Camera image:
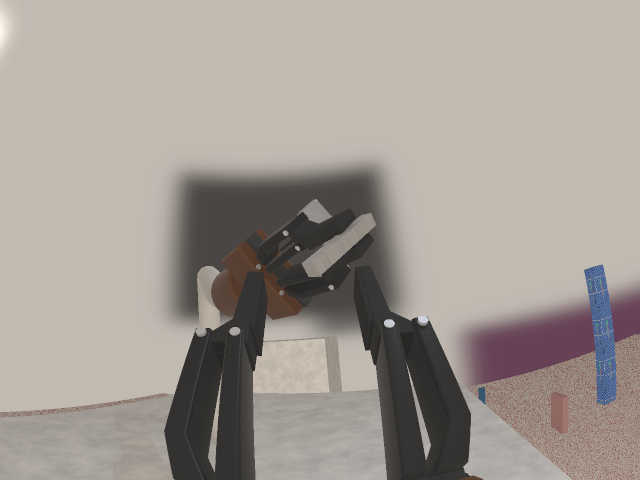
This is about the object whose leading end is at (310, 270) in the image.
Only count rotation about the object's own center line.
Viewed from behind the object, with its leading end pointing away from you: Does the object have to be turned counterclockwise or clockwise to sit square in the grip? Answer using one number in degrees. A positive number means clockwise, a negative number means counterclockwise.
11.4
